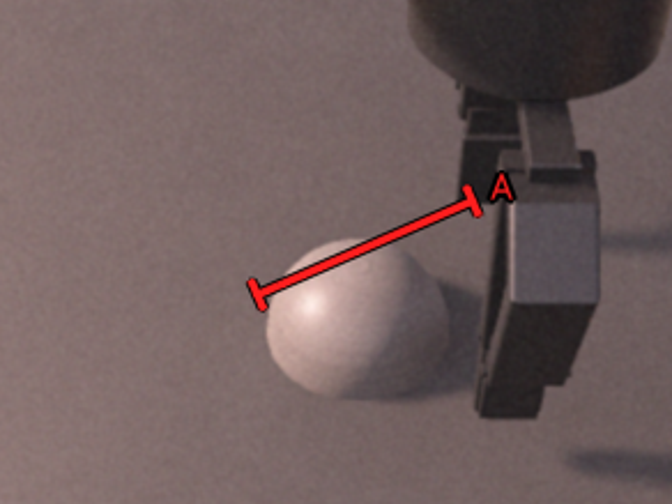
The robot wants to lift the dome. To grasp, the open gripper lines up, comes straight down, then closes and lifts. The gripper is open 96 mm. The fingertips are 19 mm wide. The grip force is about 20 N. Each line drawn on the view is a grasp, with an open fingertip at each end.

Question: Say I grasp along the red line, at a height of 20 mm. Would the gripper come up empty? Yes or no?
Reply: Yes
